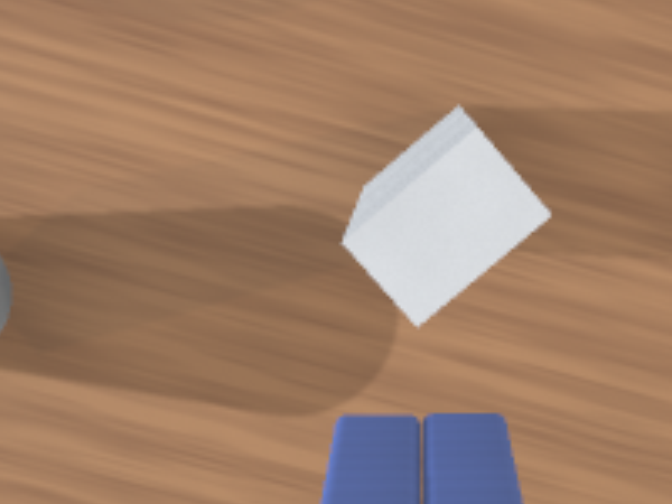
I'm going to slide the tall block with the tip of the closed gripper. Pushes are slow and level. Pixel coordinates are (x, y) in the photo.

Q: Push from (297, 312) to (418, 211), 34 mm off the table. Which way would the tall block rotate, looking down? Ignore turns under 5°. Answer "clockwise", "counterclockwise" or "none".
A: none
